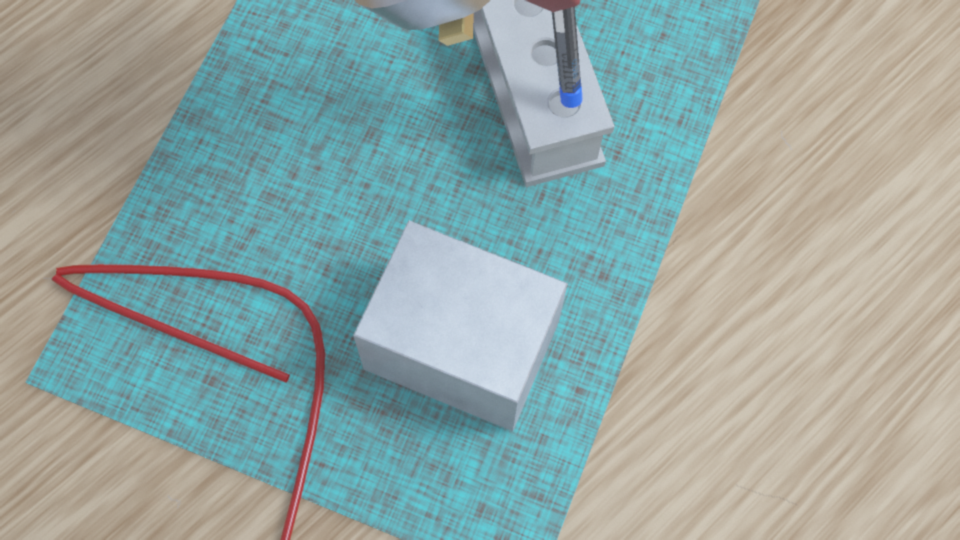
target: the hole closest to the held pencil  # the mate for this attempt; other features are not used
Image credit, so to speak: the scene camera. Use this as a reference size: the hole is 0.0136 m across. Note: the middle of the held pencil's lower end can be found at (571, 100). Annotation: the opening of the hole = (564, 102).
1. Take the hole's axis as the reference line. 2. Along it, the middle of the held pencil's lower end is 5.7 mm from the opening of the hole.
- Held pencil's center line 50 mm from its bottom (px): (564, 22)
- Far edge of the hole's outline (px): (566, 89)
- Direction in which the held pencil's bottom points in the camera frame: [0.13, 0.52, 0.84]
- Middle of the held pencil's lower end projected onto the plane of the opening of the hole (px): (570, 106)
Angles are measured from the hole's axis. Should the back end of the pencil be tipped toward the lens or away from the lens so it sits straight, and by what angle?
Toward the lens, 10°
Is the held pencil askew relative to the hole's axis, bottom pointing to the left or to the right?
Right
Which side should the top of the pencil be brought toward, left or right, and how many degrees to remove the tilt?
Right, 10°
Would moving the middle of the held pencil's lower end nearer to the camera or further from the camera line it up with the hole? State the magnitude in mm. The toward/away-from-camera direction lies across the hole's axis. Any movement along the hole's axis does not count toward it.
Further, 1.8 mm
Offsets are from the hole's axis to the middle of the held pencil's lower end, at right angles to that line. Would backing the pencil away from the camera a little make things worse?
No
